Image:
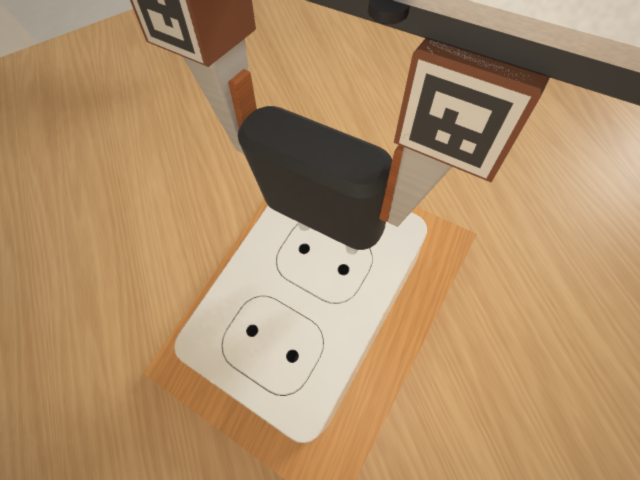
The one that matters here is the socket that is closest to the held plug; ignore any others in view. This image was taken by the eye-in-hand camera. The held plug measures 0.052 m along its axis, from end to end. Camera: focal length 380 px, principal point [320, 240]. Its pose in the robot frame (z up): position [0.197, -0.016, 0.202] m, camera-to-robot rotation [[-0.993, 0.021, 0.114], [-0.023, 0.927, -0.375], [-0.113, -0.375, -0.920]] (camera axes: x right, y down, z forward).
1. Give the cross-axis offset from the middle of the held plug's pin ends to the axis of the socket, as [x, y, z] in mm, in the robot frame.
[4.3, -0.9, 0.0]
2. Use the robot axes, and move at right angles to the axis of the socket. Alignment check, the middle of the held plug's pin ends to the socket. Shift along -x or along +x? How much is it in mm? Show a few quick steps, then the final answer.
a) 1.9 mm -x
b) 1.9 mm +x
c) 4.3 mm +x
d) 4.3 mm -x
Move right ≈ -3.9 mm, along [-0.96, -0.27, 0.00]
Move farther from the camera ≈ 2.1 mm, along [0.27, -0.96, 0.00]
x: -3.9 × -0.96 + 2.1 × 0.27 = 4.3 mm
Final answer: c
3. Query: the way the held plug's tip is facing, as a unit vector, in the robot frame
[0.02, 0.03, -1.00]
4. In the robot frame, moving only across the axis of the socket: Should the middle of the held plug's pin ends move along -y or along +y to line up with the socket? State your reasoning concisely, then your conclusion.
Move right ≈ -3.9 mm, along [-0.96, -0.27, 0.00]
Move farther from the camera ≈ 2.1 mm, along [0.27, -0.96, 0.00]
y: -3.9 × -0.27 + 2.1 × -0.96 = -1.0 mm
Final answer: -y
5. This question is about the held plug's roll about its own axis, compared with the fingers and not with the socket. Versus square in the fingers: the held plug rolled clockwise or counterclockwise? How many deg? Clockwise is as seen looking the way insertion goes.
1 degree counterclockwise
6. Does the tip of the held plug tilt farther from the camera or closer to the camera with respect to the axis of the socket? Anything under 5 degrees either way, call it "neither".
neither
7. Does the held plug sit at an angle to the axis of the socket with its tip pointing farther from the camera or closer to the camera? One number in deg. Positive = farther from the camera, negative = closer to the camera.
-1
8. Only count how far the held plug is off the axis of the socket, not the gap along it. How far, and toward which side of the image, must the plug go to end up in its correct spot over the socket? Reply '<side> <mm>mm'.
left 3.9mm
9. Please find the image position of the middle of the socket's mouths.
[323, 259]
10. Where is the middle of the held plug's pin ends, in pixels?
[328, 237]
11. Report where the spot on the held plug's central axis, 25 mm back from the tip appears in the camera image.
[321, 202]
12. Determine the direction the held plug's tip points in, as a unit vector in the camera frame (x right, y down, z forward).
[0.09, 0.40, 0.91]
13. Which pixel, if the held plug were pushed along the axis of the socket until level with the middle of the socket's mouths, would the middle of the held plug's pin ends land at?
[333, 261]
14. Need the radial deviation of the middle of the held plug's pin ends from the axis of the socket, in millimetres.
4.4
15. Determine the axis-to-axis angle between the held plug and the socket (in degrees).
2
